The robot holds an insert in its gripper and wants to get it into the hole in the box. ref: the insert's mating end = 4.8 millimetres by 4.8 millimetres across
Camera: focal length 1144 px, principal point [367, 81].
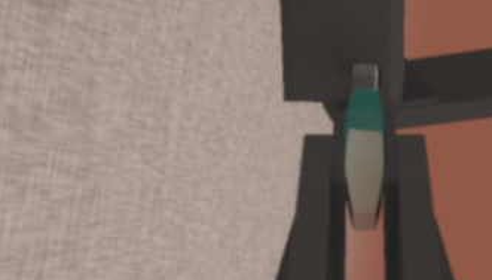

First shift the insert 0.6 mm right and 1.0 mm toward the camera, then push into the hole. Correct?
No. That move goes the wrong way. Swing the insert's tail end 3.5° left, pivoting on its tip. Move the insert 0.6 mm right and 1.0 mm away from the camera. Then guide it straight in.
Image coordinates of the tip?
[365, 74]
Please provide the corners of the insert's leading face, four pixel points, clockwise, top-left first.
[353, 63], [377, 63], [377, 84], [353, 84]
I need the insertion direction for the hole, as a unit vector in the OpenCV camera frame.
[0.06, -0.43, 0.90]
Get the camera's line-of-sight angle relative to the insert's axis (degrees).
25.3°
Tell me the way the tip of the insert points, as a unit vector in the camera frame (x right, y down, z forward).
[0.00, -0.43, 0.90]
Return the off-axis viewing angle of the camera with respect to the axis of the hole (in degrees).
25.7°
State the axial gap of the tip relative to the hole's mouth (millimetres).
0.6 mm
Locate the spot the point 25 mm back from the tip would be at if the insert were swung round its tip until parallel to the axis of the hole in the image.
[356, 132]
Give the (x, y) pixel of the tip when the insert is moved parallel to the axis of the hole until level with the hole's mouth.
[365, 72]
